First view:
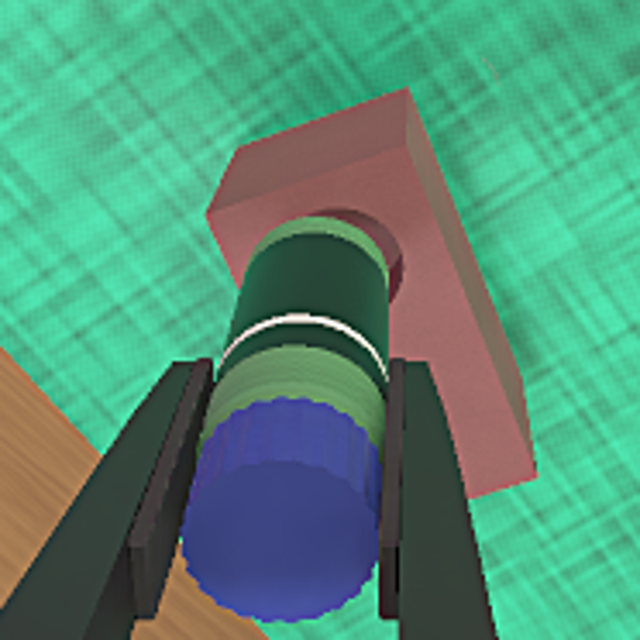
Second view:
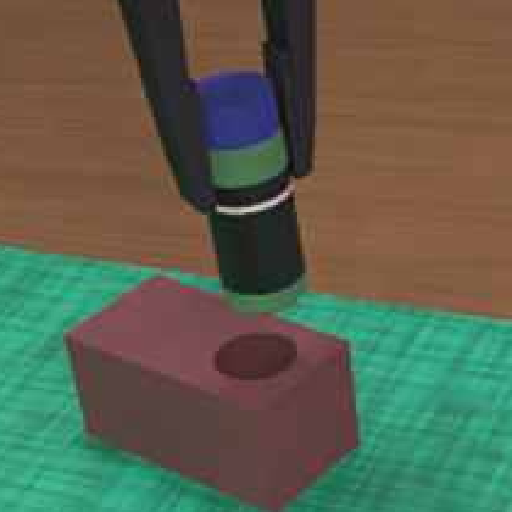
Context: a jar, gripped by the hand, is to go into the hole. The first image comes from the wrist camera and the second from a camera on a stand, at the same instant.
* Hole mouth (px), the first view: [339, 267]
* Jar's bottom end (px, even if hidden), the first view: [317, 276]
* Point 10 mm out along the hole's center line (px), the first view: [335, 291]
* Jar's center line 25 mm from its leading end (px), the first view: [306, 356]
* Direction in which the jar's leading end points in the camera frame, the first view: [-0.03, -0.31, 0.95]
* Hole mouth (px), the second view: [255, 355]
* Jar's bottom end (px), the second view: [267, 295]
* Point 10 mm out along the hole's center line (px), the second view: [251, 327]
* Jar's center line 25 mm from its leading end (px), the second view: [253, 219]
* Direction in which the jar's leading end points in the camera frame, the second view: [0.11, 0.80, 0.59]
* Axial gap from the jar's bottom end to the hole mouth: 26.0 mm
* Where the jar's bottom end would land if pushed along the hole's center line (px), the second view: [278, 370]
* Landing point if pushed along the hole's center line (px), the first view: [330, 215]
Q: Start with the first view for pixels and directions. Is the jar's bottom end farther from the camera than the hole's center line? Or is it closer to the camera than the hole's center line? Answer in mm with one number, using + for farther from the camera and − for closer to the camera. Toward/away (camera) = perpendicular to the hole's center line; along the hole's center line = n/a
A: -10.7
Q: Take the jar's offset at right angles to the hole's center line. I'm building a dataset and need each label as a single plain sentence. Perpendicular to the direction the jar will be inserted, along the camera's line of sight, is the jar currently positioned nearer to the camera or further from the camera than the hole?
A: It is positioned nearer to the camera.
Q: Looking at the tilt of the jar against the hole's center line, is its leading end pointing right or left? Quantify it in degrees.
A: 1.8° left
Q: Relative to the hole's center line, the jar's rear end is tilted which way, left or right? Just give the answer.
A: Right
